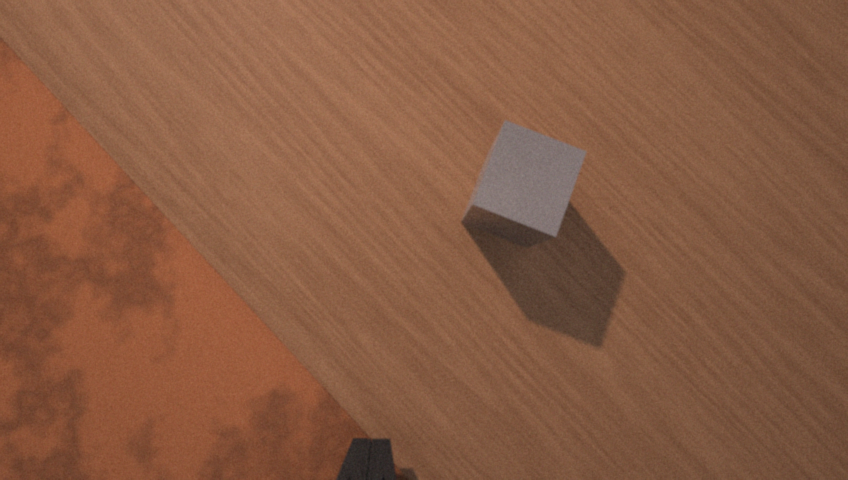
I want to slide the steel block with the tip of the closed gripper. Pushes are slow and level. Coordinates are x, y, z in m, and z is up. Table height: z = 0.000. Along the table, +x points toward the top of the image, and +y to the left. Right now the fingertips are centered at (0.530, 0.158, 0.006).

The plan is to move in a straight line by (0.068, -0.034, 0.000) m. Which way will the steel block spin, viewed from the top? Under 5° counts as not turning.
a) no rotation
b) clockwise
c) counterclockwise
b

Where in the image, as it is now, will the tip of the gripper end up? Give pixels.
(502, 187)
